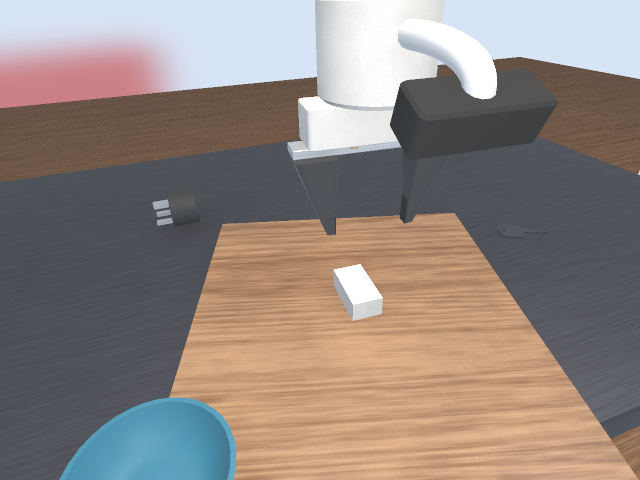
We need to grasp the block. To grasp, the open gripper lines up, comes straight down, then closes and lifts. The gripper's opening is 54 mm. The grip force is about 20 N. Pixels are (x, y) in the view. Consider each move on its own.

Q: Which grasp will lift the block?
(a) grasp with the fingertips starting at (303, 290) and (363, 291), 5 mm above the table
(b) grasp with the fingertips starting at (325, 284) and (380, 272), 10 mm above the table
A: (b)
